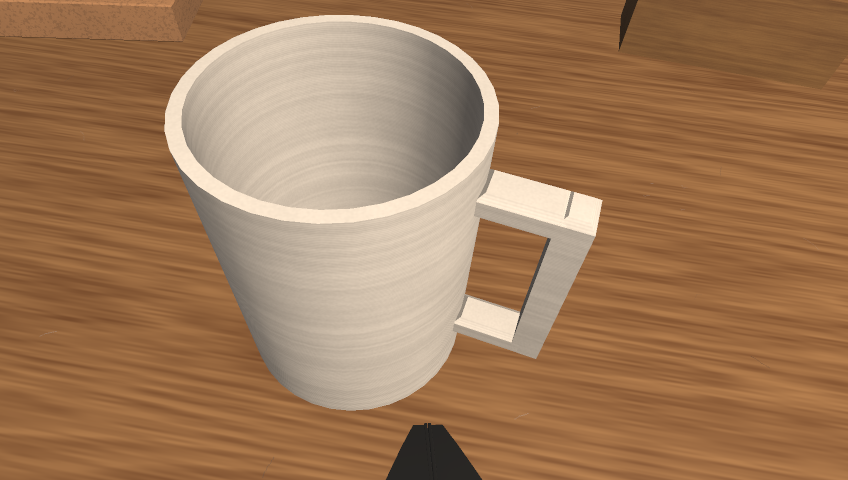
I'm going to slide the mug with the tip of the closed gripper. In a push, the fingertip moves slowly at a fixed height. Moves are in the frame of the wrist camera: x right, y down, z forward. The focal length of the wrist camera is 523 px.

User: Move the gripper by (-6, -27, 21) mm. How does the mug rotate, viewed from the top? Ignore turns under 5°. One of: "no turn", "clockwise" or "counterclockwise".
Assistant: counterclockwise

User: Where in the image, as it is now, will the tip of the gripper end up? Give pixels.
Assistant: (408, 332)

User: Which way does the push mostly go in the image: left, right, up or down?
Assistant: up

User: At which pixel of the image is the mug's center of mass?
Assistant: (370, 249)

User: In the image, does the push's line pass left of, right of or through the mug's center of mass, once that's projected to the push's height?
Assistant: Right of it

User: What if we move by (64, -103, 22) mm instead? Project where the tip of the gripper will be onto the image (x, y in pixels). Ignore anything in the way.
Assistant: (611, 111)

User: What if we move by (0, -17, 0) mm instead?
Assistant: (427, 378)
